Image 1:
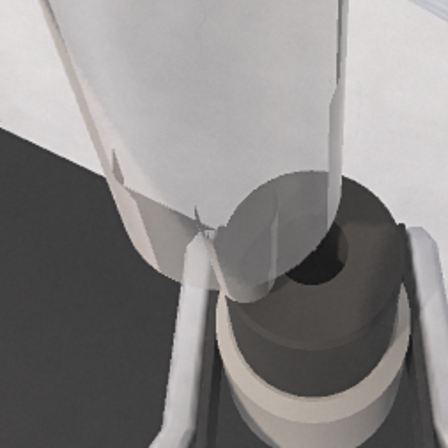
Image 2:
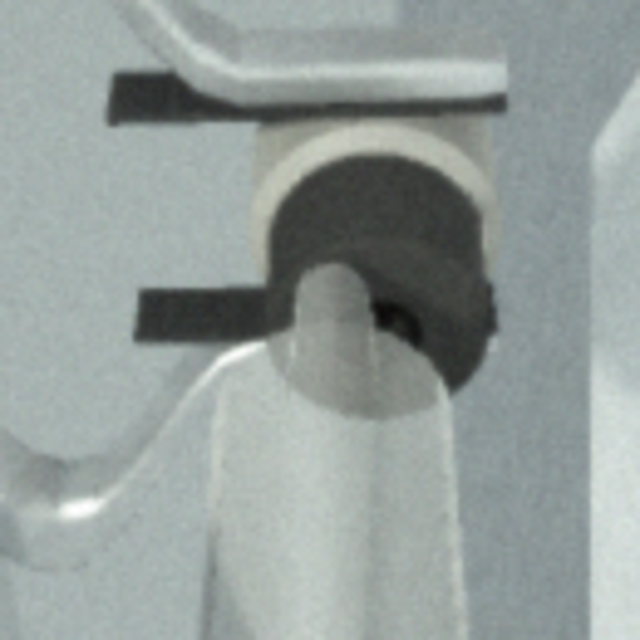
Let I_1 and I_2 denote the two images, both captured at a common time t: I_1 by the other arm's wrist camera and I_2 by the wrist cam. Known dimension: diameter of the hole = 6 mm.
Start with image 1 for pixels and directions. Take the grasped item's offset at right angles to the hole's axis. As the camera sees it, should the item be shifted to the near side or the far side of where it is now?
the far side
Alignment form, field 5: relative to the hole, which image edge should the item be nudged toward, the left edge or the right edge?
Right edge
